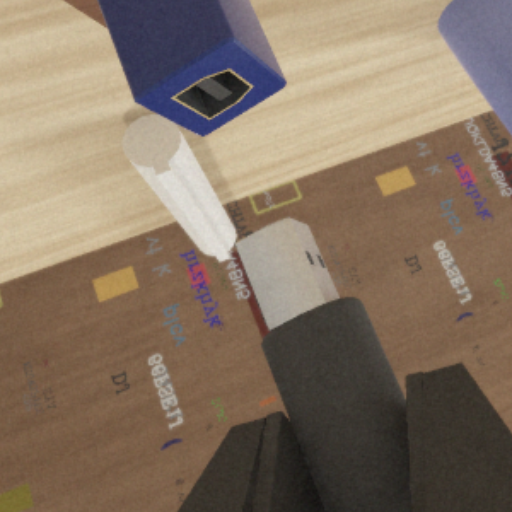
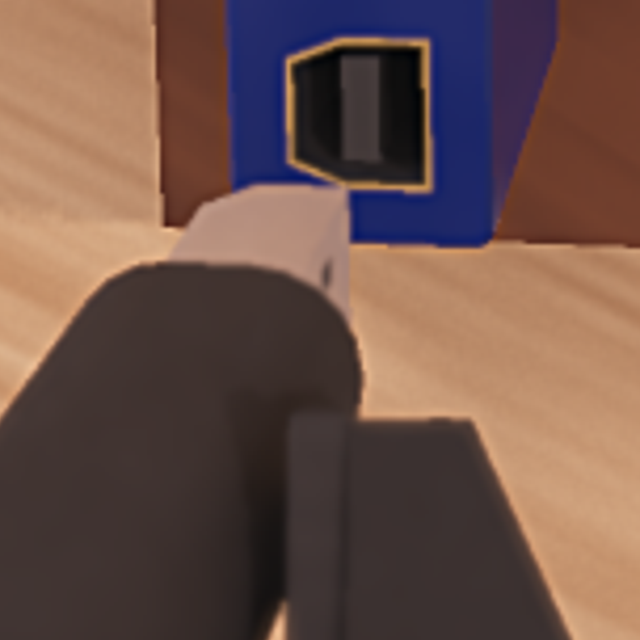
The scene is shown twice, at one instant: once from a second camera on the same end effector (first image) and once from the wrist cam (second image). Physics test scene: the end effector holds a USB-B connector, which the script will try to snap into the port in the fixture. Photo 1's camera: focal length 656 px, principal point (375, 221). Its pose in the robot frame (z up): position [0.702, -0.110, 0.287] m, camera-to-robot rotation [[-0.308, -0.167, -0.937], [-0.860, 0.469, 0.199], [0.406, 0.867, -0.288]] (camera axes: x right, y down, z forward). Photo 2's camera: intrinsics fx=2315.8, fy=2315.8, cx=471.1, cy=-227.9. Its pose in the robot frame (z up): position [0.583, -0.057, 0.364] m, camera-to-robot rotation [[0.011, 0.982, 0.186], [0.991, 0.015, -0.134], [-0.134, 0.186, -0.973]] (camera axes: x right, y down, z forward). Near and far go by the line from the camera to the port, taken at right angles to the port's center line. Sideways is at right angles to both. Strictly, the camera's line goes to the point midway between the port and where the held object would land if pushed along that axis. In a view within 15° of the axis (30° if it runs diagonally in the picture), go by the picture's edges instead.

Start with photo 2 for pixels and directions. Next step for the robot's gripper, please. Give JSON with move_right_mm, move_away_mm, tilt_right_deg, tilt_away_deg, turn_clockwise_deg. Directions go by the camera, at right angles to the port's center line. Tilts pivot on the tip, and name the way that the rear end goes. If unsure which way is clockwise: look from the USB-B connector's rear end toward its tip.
{"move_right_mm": 0.0, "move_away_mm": 0.0, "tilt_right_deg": 0, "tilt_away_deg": 0, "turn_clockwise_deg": 0}
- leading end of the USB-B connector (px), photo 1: (274, 233)
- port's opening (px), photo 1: (216, 93)
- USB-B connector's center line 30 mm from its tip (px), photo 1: (370, 463)
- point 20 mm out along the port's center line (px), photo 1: (269, 220)
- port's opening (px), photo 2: (358, 113)
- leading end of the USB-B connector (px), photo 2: (277, 260)
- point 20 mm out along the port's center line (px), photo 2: (285, 245)
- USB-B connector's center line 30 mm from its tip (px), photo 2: (99, 579)
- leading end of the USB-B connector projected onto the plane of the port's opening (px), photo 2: (358, 114)
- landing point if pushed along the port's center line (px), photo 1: (216, 93)
